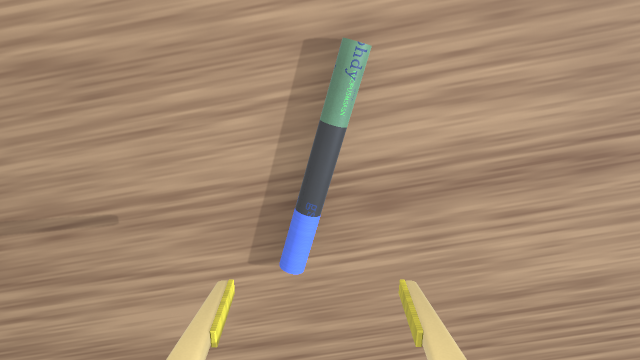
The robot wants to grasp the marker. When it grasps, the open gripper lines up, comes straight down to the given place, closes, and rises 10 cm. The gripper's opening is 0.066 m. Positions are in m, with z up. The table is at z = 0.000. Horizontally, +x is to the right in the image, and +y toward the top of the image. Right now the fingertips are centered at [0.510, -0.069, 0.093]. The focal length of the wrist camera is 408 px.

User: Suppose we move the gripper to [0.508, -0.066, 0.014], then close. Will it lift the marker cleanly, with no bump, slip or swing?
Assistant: No

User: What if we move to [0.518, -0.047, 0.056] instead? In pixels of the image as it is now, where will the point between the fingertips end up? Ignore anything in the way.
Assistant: [335, 200]

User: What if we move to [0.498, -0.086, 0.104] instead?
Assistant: [288, 339]

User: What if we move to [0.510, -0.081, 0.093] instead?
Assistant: [316, 310]

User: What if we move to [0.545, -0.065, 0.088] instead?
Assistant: [403, 270]
